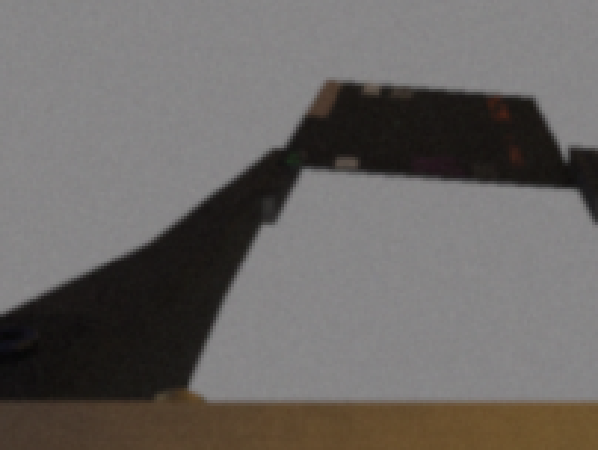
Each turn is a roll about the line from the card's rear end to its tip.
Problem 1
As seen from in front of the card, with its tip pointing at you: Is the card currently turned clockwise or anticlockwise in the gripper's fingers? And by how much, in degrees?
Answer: 4.7 degrees anticlockwise
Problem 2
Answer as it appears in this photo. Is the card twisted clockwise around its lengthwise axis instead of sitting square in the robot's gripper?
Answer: yes
